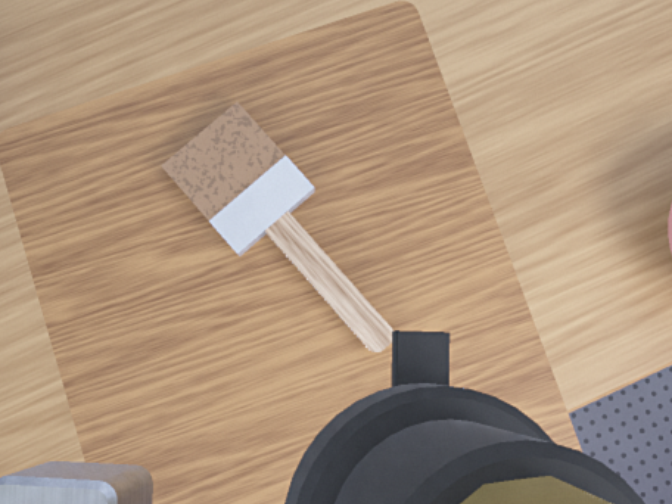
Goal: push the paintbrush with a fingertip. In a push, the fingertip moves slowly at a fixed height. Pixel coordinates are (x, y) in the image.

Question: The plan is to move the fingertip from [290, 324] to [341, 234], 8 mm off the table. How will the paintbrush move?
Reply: It slides, and turns counterclockwise by about 30° (seen from above).
